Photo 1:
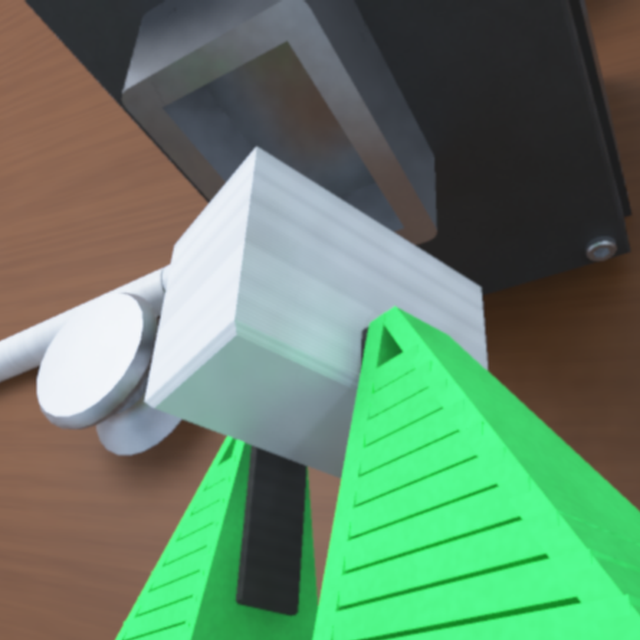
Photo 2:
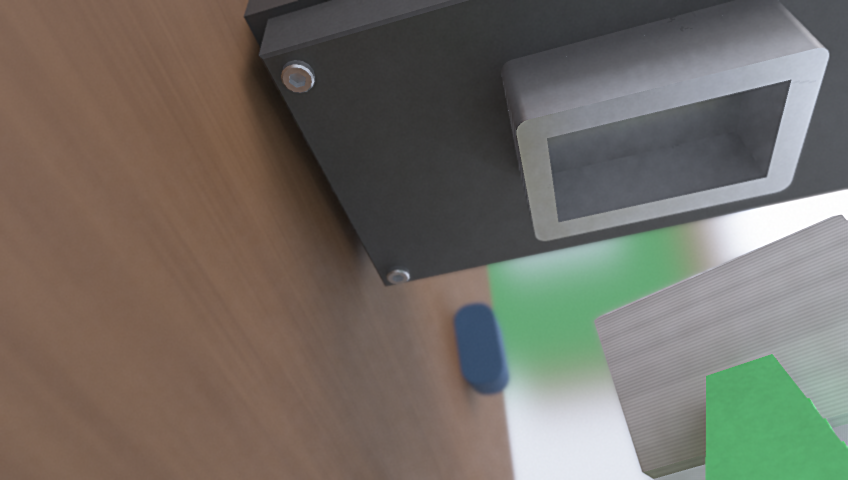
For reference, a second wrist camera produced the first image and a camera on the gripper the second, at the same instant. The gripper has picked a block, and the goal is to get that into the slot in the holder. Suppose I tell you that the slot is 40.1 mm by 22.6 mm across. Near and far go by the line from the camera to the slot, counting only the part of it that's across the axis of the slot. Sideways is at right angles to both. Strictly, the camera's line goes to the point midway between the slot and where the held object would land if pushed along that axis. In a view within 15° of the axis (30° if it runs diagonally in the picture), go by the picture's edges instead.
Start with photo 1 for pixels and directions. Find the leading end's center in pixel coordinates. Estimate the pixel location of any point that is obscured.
(331, 261)

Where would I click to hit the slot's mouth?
(293, 172)

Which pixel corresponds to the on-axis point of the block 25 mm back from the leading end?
(323, 414)

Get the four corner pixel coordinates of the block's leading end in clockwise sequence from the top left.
(259, 150), (471, 282), (383, 342), (185, 239)

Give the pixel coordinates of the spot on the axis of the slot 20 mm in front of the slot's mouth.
(284, 265)

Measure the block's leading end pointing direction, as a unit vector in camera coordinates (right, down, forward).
[0.05, -0.87, 0.49]

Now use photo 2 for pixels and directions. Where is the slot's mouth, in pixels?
(662, 158)

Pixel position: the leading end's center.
(723, 295)

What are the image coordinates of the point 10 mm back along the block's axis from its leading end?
(750, 347)

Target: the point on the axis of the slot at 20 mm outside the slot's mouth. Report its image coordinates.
(703, 240)

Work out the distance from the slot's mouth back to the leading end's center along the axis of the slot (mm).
25 mm

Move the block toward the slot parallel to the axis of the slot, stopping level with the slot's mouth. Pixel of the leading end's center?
(672, 192)

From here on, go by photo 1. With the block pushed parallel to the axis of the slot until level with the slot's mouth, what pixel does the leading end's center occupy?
(337, 139)

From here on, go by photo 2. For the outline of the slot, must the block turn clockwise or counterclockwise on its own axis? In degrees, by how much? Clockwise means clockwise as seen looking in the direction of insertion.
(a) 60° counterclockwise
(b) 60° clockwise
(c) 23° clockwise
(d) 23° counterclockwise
c

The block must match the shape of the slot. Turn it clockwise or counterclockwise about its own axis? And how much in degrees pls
Clockwise, 23°

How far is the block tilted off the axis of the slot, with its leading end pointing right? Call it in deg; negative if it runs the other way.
-1

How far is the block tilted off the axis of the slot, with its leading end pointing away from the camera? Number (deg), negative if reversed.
-1

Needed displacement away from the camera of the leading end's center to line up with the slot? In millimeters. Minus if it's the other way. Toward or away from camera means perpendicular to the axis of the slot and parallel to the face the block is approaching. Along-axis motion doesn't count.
-10

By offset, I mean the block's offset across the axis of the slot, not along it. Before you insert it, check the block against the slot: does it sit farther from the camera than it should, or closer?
Farther

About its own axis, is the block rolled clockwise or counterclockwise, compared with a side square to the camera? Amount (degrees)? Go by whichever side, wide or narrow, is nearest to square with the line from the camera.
Counterclockwise, 4°
